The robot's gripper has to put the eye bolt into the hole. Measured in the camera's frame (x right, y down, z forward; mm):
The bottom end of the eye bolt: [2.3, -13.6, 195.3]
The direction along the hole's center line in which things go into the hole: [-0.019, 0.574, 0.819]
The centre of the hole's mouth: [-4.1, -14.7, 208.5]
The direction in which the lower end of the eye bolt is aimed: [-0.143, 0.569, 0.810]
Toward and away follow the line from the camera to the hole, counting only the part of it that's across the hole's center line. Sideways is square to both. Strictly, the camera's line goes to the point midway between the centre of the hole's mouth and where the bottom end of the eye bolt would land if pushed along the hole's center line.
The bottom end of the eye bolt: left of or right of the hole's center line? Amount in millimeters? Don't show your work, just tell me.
right, 6 mm

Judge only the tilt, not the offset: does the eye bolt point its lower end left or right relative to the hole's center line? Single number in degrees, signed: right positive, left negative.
-7

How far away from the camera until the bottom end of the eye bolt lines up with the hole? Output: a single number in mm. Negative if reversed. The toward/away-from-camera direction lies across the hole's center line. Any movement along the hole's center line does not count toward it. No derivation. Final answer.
8
